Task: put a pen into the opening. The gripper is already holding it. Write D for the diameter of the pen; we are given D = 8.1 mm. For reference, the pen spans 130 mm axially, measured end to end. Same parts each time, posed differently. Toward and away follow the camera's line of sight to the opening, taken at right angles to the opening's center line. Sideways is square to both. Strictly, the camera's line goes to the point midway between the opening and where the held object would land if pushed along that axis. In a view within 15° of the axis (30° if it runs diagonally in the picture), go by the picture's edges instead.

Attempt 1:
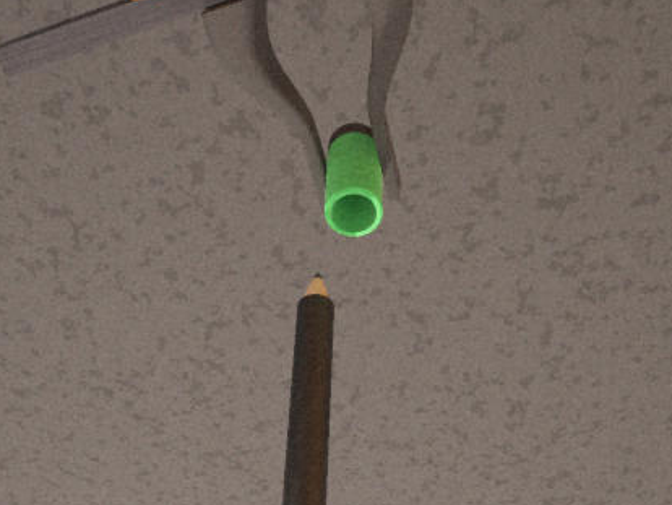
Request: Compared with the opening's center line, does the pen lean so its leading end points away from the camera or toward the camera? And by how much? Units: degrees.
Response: toward, 6°

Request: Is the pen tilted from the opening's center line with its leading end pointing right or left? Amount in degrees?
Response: 0°

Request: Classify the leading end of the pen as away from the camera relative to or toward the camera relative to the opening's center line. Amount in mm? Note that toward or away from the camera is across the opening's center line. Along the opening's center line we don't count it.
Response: away, 16 mm

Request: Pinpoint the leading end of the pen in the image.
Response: [317, 273]

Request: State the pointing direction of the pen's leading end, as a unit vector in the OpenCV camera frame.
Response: [0.05, -0.83, 0.55]

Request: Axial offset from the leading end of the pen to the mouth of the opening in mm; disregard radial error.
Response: 0 mm

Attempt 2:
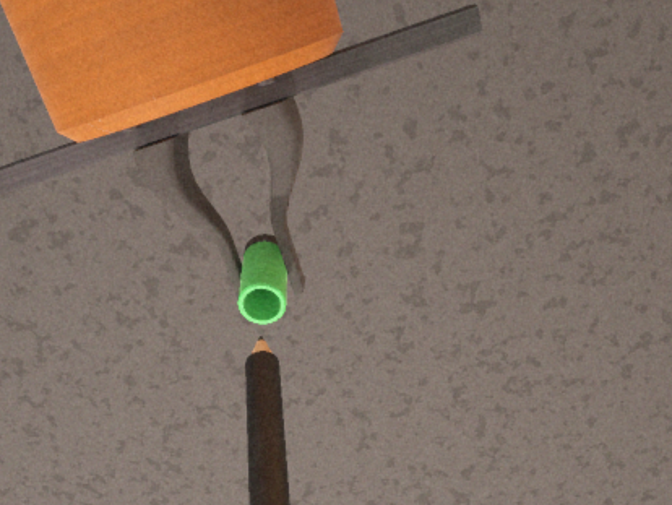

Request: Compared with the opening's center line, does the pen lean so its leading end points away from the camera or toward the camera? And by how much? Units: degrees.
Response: toward, 3°

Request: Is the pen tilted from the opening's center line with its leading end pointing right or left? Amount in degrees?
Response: left, 5°

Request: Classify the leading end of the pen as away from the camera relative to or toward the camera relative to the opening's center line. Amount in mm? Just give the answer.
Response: away, 4 mm

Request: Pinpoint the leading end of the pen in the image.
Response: [260, 337]

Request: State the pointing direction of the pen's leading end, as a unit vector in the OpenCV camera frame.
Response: [-0.08, -0.71, 0.70]

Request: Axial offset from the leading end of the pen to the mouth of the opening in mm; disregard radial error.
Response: 9 mm

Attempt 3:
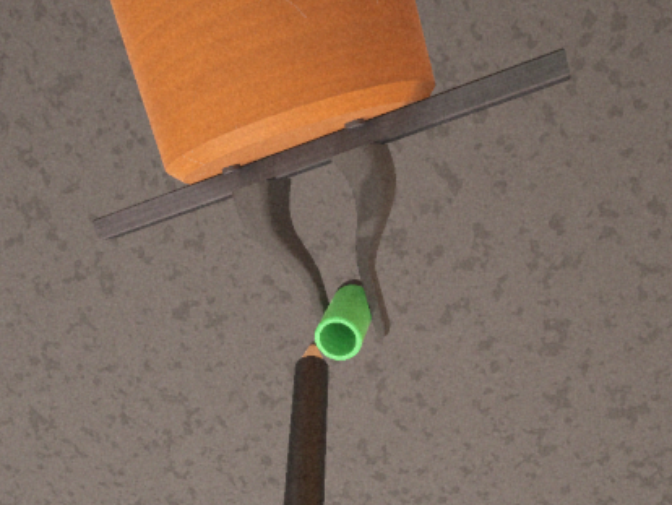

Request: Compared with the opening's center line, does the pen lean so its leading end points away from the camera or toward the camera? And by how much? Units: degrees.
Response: toward, 7°

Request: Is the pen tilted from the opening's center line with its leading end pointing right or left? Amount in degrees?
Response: left, 15°

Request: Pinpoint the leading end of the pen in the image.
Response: [313, 342]

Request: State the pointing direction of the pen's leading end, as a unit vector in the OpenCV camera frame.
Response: [0.04, -0.70, 0.71]

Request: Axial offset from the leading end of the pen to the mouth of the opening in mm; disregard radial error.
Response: 6 mm

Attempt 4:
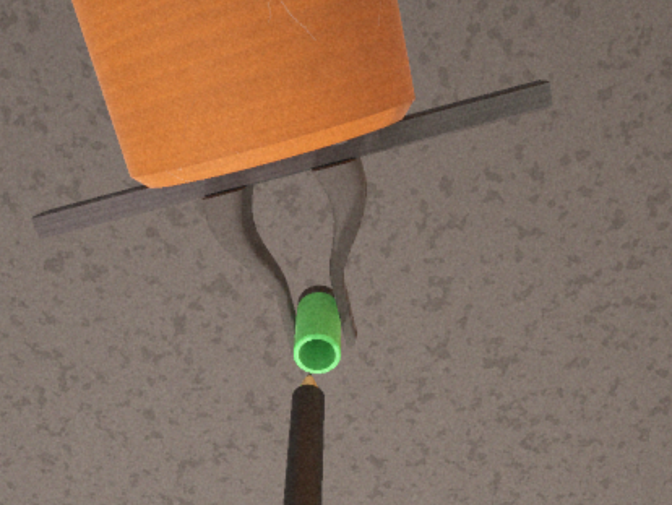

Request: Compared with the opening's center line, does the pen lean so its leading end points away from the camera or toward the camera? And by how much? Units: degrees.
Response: 0°

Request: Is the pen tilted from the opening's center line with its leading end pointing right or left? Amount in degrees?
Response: 0°

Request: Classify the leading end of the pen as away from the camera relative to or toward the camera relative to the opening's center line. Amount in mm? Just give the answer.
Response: away, 5 mm

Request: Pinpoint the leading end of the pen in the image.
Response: [309, 374]

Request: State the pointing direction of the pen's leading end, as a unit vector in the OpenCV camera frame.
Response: [0.04, -0.63, 0.78]

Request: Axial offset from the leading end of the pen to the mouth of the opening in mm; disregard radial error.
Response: 2 mm

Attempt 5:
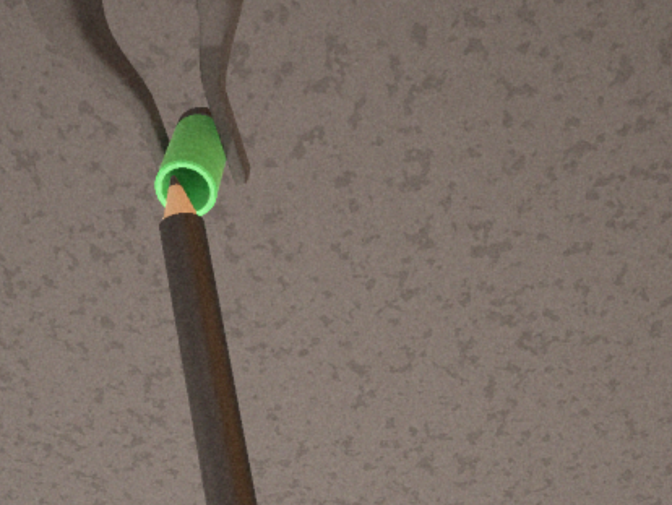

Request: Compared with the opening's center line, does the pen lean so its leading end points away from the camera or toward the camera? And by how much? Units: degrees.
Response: toward, 24°

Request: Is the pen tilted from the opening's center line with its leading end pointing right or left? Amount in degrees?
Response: left, 25°

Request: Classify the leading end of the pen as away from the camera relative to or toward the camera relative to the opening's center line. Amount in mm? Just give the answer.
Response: toward, 6 mm

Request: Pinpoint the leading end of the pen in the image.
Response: [173, 176]

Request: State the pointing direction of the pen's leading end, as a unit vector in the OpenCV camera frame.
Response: [-0.20, -0.95, 0.25]

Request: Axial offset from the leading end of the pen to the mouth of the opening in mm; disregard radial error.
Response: 7 mm

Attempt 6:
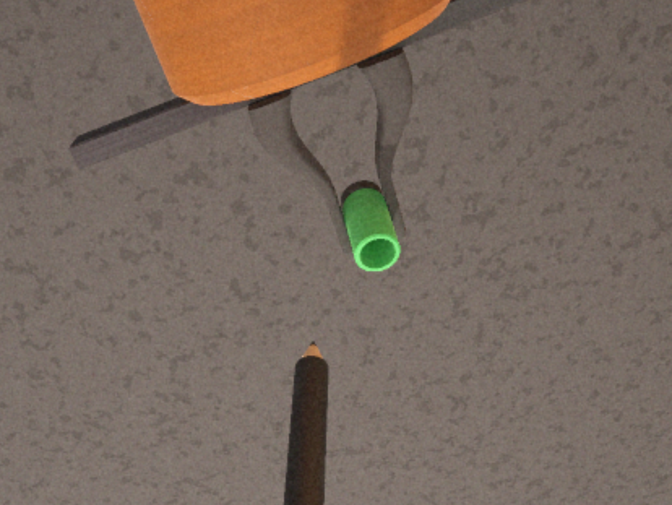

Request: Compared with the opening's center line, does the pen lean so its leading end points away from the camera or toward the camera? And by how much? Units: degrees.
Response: away, 7°

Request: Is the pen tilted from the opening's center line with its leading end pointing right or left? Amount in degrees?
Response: right, 8°

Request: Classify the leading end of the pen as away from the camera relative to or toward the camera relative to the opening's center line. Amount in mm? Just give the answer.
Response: away, 4 mm

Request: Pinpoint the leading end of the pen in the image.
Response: [313, 342]

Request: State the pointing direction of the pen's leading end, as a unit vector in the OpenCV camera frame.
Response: [0.04, -0.70, 0.71]

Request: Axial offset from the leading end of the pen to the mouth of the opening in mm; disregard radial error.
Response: 22 mm

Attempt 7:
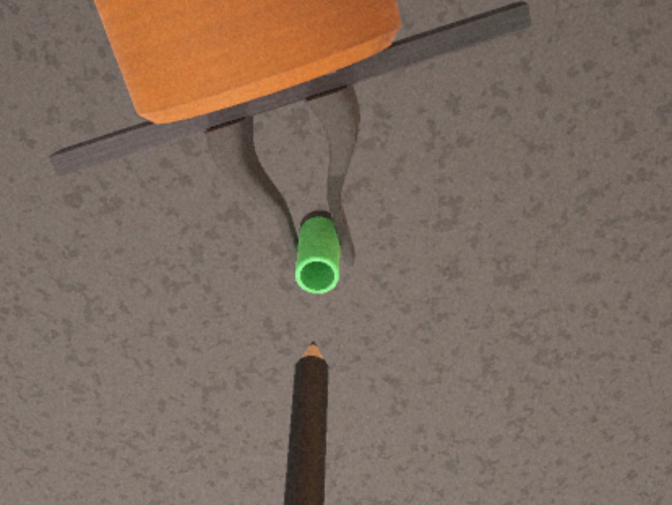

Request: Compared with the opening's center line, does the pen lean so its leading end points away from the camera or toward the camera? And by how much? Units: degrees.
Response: 0°

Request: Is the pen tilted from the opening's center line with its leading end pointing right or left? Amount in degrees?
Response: 0°

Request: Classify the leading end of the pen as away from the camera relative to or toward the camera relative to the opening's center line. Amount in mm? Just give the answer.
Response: 0 mm

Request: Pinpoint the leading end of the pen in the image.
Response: [313, 342]

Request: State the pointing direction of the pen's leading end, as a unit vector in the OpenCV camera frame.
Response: [0.04, -0.70, 0.71]

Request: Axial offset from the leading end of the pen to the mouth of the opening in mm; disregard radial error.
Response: 29 mm

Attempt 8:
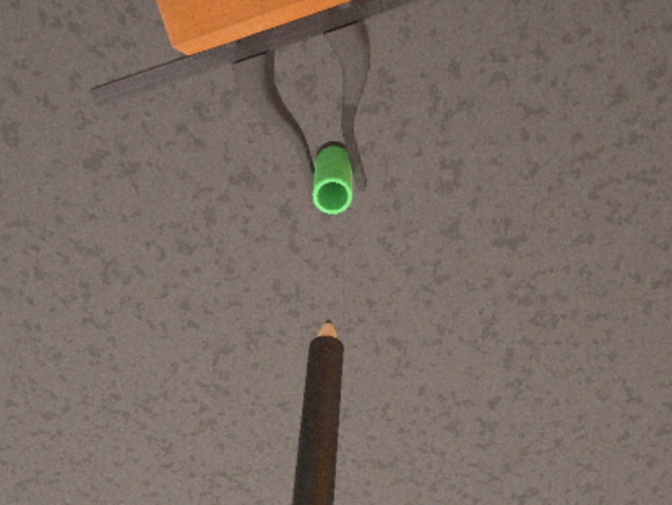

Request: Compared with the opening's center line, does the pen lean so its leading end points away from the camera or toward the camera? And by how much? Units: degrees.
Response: toward, 4°

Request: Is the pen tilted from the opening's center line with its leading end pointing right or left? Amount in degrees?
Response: right, 2°

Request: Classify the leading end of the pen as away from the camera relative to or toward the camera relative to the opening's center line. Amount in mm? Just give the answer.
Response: toward, 3 mm

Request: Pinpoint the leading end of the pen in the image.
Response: [328, 320]

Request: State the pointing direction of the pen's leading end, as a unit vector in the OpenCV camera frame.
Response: [0.08, -0.75, 0.66]

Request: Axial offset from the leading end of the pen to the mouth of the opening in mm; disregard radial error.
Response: 65 mm
